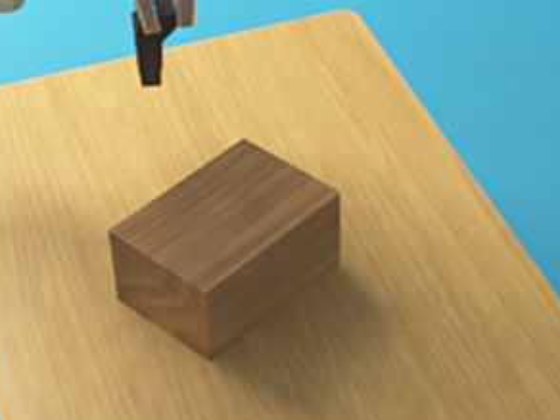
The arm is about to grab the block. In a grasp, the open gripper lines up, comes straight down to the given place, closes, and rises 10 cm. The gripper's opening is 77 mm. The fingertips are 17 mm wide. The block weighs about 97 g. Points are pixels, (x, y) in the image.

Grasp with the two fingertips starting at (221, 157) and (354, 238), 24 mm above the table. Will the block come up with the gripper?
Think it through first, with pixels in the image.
Way in: clear.
The fingers overlap it by 15 mm from their tips.
Width at the pads: 53 mm
Once gripped, the pads press on it head-on.
Weight: about 97 g
Center of mass: (227, 246), 36 mm horizontally from the middle of where it's gripped
The pads can hold that.
Answer: Yes.
